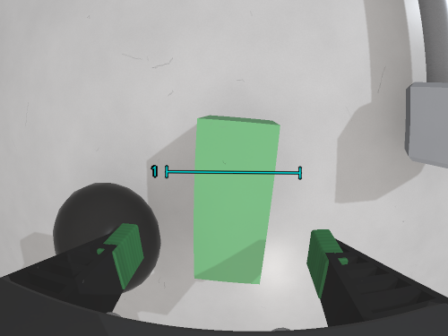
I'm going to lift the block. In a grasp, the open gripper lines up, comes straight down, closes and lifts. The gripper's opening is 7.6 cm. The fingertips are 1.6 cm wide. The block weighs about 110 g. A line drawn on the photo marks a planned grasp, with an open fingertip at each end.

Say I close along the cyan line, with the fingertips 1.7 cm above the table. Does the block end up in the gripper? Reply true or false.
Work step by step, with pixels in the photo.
Open fingertips: (166, 171) and (300, 172)
Way in: clear.
The fingers overlap it by 2.1 cm from their tips.
Width at the pads: 3.8 cm
Once gripped, the pads press on it head-on.
Weight: about 110 g
Center of mass: (233, 199), 1.5 cm horizontally from the middle of where it's gripped
The pads can hold that.
Answer: true
